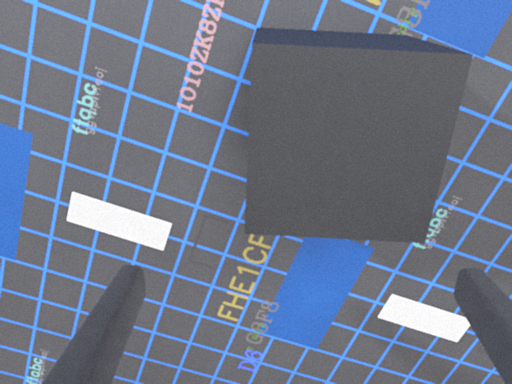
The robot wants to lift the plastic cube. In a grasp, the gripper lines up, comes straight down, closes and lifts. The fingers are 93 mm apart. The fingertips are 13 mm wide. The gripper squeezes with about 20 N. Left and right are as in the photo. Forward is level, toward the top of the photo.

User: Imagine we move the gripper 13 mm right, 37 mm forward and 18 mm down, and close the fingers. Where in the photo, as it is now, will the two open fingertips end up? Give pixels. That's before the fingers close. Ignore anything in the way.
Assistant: (188, 143) and (500, 143)

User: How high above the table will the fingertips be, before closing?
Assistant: 49 mm

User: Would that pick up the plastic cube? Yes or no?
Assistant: Yes

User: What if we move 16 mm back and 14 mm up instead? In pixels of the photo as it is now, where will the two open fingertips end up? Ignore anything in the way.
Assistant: (138, 355) and (464, 359)

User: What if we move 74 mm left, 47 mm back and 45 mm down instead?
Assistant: (19, 302) and (225, 304)
